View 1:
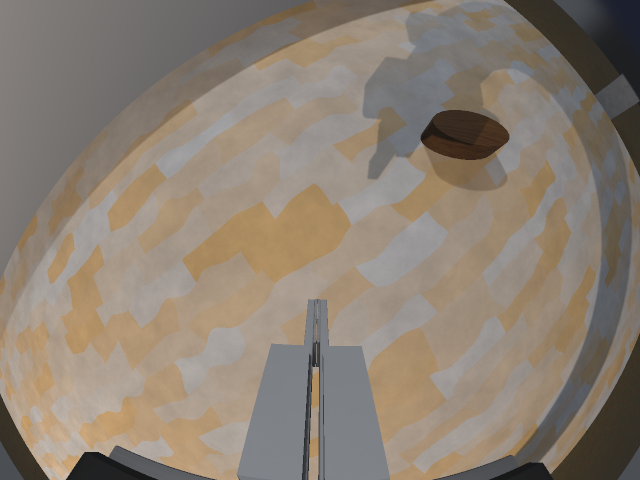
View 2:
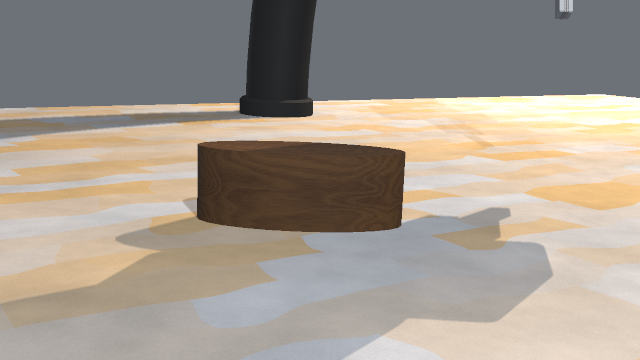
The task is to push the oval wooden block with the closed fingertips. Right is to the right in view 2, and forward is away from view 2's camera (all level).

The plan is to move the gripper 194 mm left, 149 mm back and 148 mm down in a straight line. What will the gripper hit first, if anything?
The table
